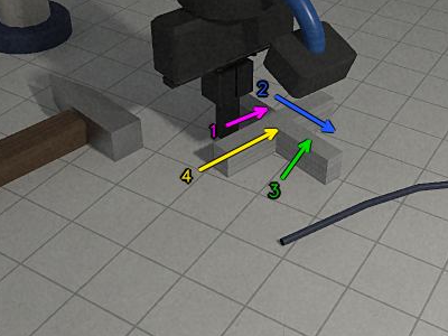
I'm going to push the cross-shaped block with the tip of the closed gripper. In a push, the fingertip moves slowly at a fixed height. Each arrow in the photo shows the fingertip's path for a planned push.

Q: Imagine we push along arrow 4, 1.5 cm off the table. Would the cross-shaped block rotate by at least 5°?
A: No.
